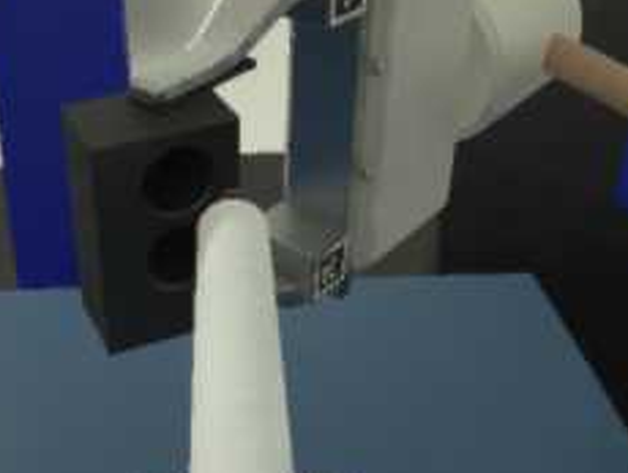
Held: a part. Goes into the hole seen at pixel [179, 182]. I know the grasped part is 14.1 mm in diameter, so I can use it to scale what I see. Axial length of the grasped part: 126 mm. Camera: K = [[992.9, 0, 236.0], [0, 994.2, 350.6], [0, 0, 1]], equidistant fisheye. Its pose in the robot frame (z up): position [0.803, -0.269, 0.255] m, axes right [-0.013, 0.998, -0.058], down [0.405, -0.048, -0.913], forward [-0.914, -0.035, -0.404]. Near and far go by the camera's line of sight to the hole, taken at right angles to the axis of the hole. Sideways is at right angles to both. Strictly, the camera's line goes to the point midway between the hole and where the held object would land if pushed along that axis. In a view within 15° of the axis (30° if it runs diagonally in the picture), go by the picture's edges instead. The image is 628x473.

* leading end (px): (231, 187)
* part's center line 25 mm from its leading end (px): (233, 237)
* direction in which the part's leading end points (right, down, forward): [-0.02, -0.54, 0.84]
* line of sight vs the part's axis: 23°
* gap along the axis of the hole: 2.2 mm
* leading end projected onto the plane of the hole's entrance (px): (227, 182)
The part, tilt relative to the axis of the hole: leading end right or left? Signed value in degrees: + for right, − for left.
15
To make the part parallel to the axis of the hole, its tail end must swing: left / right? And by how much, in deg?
15° right
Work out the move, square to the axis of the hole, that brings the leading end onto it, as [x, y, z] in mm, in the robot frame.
[5.3, -10.2, 1.9]
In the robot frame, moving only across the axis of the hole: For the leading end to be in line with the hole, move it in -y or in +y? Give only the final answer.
-y
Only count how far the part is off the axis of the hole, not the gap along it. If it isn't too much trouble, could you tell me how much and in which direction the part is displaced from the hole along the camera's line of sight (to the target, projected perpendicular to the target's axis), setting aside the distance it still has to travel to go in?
8.3 mm away from the camera
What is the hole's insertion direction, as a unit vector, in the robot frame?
[-0.87, -0.40, 0.29]
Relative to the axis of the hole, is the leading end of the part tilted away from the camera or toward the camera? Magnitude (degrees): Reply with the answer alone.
20° away
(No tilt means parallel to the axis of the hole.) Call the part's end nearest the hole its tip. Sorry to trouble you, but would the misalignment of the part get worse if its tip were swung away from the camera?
Yes
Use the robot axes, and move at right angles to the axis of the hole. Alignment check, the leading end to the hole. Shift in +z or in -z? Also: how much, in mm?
1.9 mm +z
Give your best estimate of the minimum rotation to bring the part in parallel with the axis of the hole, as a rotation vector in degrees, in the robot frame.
[3, 9, 22]
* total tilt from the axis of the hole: 24°
